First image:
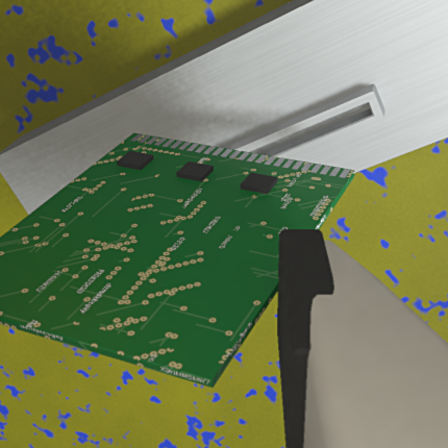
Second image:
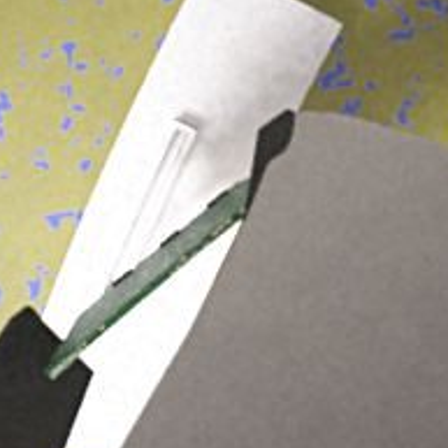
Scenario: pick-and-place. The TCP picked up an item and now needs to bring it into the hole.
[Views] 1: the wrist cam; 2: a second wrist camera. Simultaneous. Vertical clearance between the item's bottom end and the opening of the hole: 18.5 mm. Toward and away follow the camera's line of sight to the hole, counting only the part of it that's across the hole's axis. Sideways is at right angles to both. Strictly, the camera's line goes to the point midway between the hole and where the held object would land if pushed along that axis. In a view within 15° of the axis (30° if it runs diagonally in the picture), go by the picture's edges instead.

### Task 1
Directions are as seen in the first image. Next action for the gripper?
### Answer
Tilt the item's back end 10 deg to the right and 11 deg toward the viewer, pivoting on its leading end. Twist it 26 deg anticlockwise, as seen from its back end. Shift the item 5.5 mm to the right and 4.7 mm away from the viewer. Then guide it straight in.
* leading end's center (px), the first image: (238, 153)
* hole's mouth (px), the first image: (265, 152)
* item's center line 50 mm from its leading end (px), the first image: (110, 284)
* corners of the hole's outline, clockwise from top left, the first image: (170, 186), (367, 103), (372, 115), (175, 196)
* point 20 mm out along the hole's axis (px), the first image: (251, 185)
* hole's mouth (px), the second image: (140, 220)
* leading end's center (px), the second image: (158, 250)
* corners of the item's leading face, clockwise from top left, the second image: (78, 313), (234, 183), (238, 188), (82, 318)
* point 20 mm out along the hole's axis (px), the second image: (131, 239)
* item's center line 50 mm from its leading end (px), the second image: (169, 262)
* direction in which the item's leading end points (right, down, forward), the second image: [-0.23, -0.09, 0.97]
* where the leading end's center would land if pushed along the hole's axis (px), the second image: (163, 232)
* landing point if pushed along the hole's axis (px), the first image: (253, 125)

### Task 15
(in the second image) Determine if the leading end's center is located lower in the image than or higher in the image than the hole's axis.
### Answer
lower

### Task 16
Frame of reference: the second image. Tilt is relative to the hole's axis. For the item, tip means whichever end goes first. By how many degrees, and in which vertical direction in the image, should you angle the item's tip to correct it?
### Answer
13° up

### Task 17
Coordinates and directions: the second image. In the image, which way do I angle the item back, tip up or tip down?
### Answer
Tip up
